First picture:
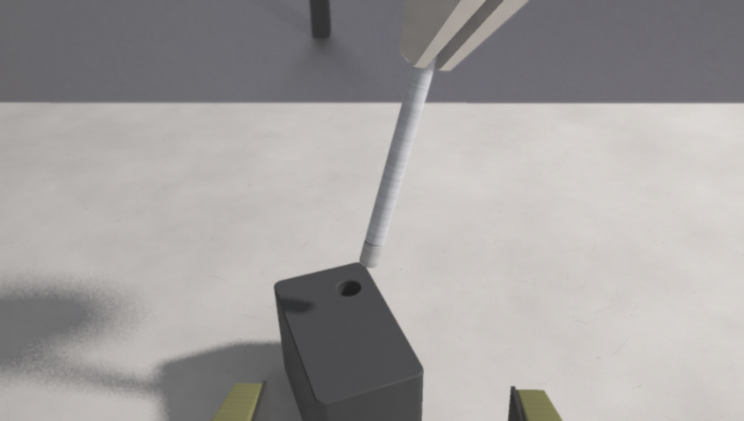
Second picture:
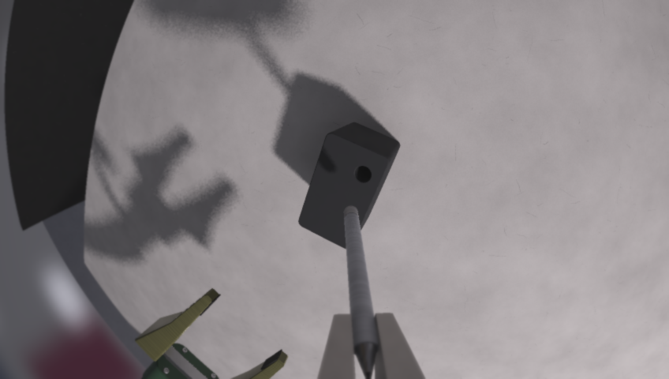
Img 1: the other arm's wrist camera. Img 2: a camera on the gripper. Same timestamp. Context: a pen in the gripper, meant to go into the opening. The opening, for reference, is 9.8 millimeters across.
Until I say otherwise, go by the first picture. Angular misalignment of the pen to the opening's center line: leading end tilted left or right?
left

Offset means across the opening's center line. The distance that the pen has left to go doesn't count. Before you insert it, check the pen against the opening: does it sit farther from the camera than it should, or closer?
Closer

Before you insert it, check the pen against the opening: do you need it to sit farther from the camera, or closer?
Farther

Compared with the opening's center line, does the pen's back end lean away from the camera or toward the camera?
away

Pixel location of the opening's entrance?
[348, 287]

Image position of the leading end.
[367, 264]

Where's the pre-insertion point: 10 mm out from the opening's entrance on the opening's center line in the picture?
[347, 268]

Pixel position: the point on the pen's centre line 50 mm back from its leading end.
[403, 138]

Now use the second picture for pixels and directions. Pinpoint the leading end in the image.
[350, 211]

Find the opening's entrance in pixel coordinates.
[362, 174]

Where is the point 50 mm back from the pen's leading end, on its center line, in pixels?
[356, 267]

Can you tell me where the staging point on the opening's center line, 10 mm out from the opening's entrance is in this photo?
[358, 179]

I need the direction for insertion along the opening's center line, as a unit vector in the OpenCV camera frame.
[0.34, -0.34, 0.88]

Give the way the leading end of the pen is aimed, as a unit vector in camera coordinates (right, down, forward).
[0.00, -0.36, 0.93]

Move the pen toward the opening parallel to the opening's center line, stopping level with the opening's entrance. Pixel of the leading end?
[360, 196]

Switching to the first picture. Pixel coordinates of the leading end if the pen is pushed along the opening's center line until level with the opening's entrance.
[369, 306]

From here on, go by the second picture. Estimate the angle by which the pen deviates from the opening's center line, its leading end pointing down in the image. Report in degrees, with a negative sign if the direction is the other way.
-0.3
